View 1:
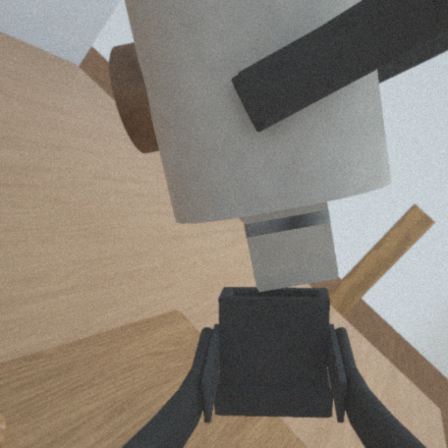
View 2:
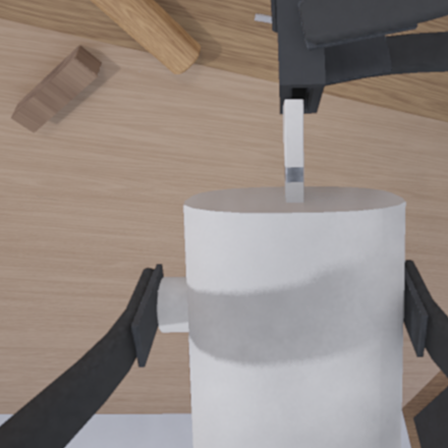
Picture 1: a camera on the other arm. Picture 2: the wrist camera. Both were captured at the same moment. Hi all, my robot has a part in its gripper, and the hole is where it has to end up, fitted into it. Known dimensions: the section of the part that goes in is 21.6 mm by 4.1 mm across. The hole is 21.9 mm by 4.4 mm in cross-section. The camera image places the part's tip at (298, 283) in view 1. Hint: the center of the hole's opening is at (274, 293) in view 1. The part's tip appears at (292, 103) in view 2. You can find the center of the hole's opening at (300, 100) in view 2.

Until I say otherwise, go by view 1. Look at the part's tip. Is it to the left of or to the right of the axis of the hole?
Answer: right

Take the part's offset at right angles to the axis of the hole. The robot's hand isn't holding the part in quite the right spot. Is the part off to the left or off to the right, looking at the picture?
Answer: It's off to the right.

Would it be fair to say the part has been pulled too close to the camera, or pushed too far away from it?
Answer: pushed

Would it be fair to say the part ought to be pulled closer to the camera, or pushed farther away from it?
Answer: pulled

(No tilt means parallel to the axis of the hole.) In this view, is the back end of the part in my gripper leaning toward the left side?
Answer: Yes

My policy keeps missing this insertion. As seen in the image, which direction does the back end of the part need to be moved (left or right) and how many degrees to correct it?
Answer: Right, 11 degrees

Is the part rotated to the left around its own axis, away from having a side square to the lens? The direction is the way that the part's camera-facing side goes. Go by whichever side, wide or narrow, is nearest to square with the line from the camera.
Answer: yes

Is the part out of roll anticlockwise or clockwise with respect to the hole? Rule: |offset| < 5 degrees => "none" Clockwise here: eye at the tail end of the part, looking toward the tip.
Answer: none
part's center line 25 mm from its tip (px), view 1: (281, 189)
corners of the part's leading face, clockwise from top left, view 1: (260, 287), (336, 275), (337, 278), (259, 291)
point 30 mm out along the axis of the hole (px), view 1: (275, 176)
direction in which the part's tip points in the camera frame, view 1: [0.18, 0.96, 0.22]
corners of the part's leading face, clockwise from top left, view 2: (285, 99), (302, 99), (298, 105), (283, 105)
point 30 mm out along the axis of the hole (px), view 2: (303, 220)
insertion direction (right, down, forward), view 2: [-0.03, -1.00, 0.06]
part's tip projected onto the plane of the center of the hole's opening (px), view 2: (292, 94)
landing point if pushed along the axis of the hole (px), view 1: (297, 291)

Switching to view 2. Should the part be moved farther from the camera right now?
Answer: Yes

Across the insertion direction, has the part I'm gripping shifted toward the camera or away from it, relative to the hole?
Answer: It has shifted toward the camera.

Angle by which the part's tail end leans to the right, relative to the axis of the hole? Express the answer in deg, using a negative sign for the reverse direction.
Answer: -1

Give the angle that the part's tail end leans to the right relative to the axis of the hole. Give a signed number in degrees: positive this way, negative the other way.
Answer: -1
